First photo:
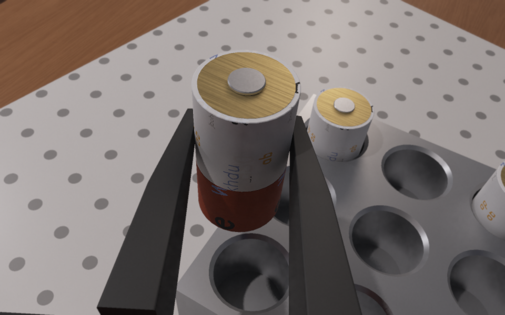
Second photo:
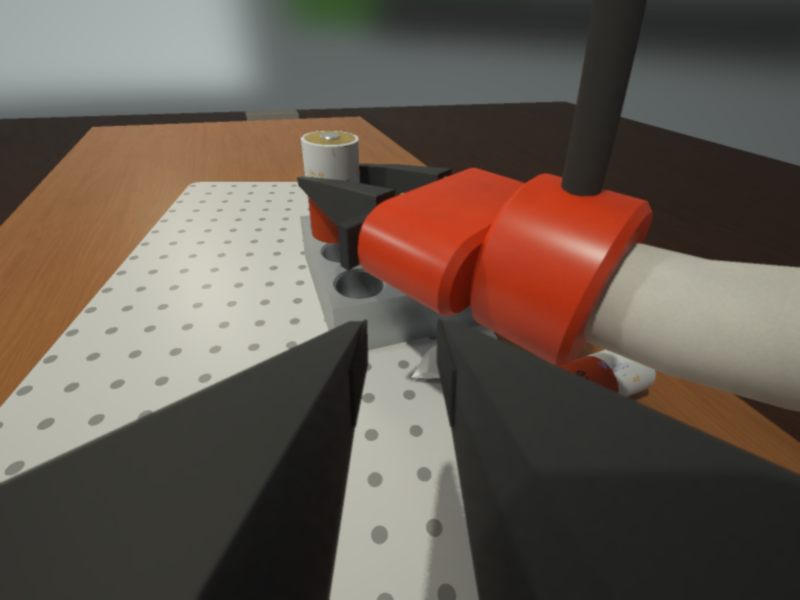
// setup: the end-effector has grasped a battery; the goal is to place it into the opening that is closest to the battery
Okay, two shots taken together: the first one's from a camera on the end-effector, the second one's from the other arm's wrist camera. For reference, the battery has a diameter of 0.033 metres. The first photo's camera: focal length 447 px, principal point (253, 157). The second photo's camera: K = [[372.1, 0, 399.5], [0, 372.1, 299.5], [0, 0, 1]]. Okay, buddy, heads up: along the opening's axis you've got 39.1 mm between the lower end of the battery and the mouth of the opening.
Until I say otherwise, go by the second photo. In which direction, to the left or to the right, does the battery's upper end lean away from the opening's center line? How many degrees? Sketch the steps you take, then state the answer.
Leading end at (336, 232)
50 mm back along its center line: (331, 157)
If it were straight, that would be at (331, 157)
The difference has a component of 0.0 px to the left
At about 1.69 px/mm, that's 0.0 / 1.69 = 0.0 mm
Its upper end leans asin(0.0 / 50) = 0° that way
Answer: 0°
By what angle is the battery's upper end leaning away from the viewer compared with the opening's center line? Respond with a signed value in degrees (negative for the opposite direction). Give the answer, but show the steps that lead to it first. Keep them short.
Leading end at (336, 232)
50 mm back along its center line: (331, 157)
If it were straight, that would be at (331, 157)
The difference has a component of 0.0 px away from the viewer
At about 0.51 px/mm, that's 0.0 / 0.51 = 0.0 mm
Its upper end leans asin(0.0 / 50) = 0° that way
Answer: 0
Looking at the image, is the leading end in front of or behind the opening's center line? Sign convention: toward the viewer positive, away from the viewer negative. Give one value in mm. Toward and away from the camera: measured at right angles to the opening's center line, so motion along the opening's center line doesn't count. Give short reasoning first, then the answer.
The second photo: leading end at (336, 232), opening at (359, 282)
The first photo: leading end at (239, 197), opening at (252, 271)
Let g be the gap along the axis, d the offset away from the second photo's camera, and s the offset to the right in the second photo
s ≈ -14.9 mm
In the second photo it looks 34.7 mm out along the axis: 0.82 g + 0.57 d + 0.02 s = 34.7
In the first photo it looks -9.3 mm across the axis (right is positive): 0.57 d + 0.82 s = -9.3
Solving: g = 39.1 mm, d = 5.1 mm
Answer: -5.1
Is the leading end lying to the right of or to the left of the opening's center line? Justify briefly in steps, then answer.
Leading end at (336, 232), opening at (359, 282)
Gap along the axis ≈ 39.1 mm
Pushed straight in, it lands at (339, 279)
Its miss has a component of 20.2 px to the left
Scale that way ≈ 1.36 px/mm
Offset = 20.2 / 1.36 = 14.9 mm
Answer: left
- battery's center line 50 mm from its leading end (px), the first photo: (244, 109)
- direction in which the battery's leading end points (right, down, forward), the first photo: [-0.06, 0.63, 0.77]
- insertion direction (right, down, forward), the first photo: [-0.06, 0.63, 0.77]
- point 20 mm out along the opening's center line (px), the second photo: (359, 259)
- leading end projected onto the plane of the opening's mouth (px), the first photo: (236, 243)
